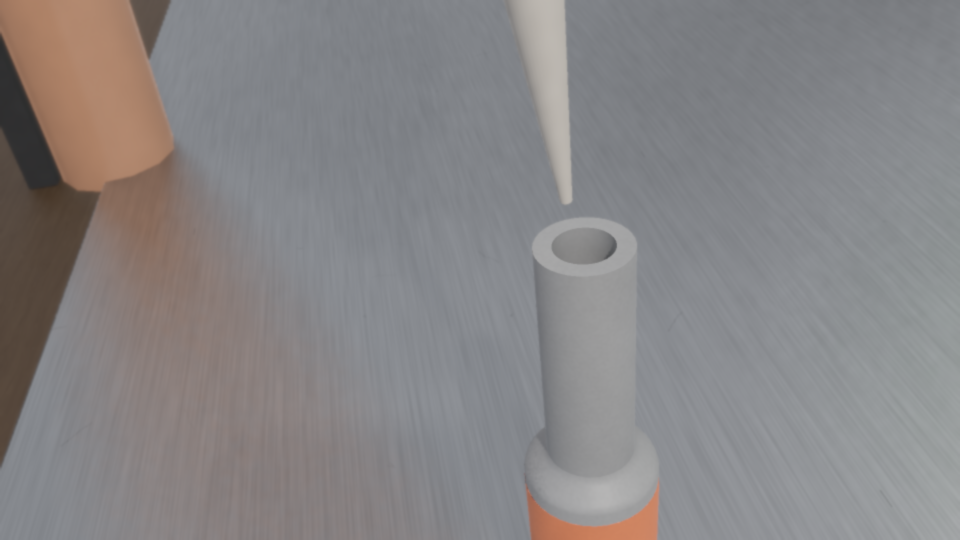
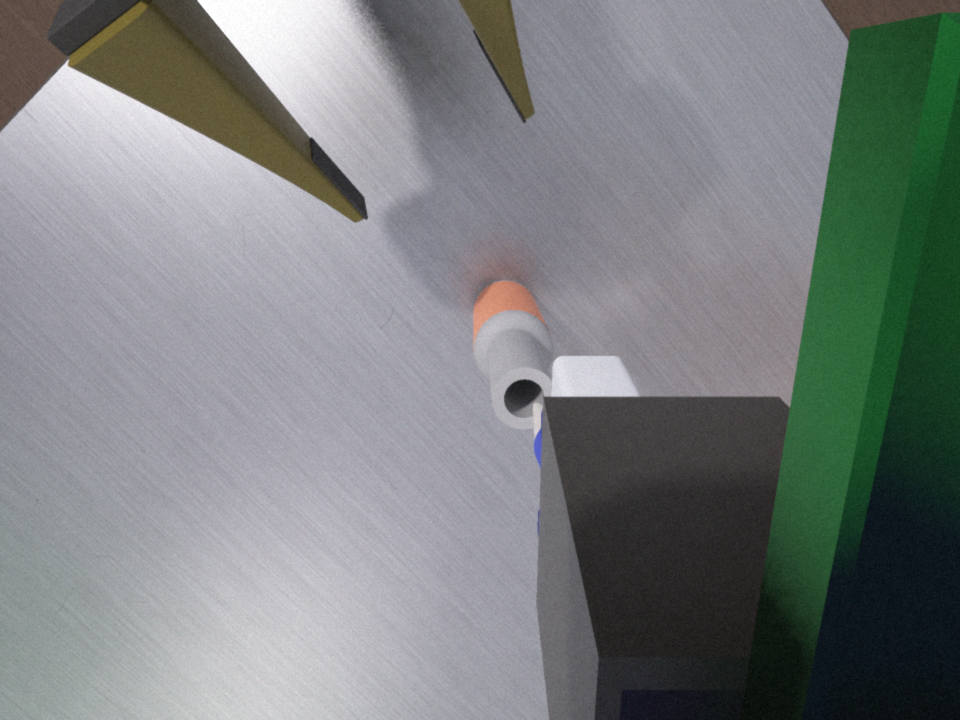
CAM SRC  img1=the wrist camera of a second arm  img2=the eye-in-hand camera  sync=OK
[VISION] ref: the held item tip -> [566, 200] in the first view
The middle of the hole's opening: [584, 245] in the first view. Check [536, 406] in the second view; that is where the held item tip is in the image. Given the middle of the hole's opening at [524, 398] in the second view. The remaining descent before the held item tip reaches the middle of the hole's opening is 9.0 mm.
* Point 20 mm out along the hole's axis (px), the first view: [580, 141]
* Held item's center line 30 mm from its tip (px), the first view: [540, 40]
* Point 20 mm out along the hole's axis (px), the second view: [529, 423]
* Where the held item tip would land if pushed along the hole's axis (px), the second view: [533, 395]
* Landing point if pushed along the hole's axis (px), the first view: [568, 244]
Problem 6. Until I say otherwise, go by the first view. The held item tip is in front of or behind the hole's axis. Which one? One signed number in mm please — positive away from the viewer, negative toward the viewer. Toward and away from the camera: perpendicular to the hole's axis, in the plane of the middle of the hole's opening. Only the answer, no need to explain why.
1
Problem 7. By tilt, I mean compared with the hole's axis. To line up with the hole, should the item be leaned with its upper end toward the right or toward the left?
Its upper end should be leaned toward the right.
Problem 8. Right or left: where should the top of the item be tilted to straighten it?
right
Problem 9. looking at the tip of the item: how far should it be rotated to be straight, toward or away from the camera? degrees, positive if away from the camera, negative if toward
-8°
